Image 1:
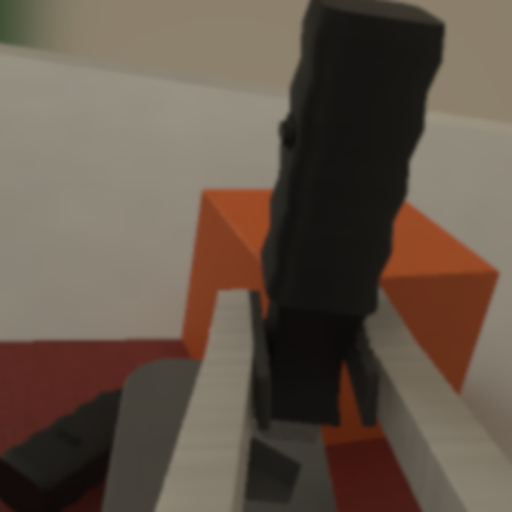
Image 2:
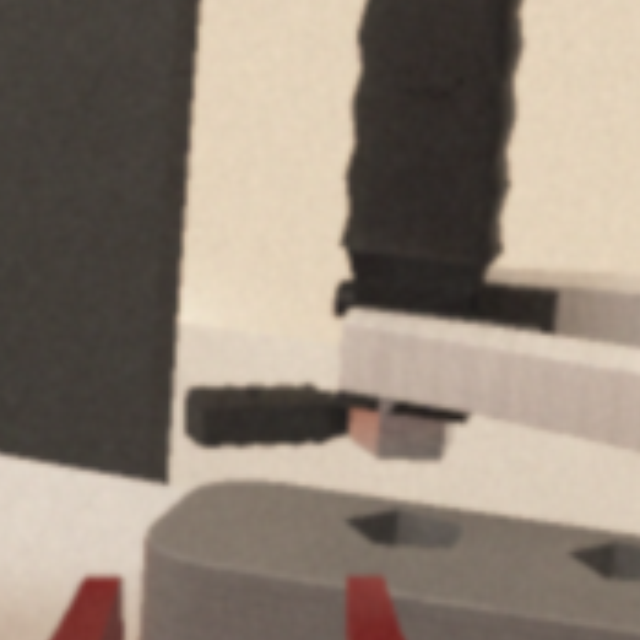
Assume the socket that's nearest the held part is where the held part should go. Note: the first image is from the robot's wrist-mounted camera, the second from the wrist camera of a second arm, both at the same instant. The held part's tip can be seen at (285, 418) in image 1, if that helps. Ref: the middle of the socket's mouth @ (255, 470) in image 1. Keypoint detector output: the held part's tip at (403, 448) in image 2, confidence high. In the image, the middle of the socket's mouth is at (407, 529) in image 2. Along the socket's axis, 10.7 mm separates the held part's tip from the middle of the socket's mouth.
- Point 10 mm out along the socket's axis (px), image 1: (264, 427)
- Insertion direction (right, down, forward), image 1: [-0.14, 0.90, 0.41]
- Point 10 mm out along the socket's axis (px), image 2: (413, 462)
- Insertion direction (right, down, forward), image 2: [-0.08, 0.97, 0.25]
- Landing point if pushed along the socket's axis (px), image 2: (396, 519)
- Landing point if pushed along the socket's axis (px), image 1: (275, 463)
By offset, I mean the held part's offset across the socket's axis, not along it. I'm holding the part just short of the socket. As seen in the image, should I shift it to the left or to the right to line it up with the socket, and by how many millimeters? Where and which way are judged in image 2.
To the right, 1.7 mm
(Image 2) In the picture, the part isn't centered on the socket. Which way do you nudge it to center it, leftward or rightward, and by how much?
Rightward, 1.7 mm
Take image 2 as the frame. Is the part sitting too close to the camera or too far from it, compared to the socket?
Too far
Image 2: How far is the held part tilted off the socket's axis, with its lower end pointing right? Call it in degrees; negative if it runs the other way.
0
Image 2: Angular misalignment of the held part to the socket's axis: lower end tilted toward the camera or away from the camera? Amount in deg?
0°
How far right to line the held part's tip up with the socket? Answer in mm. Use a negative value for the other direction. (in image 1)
-3.3
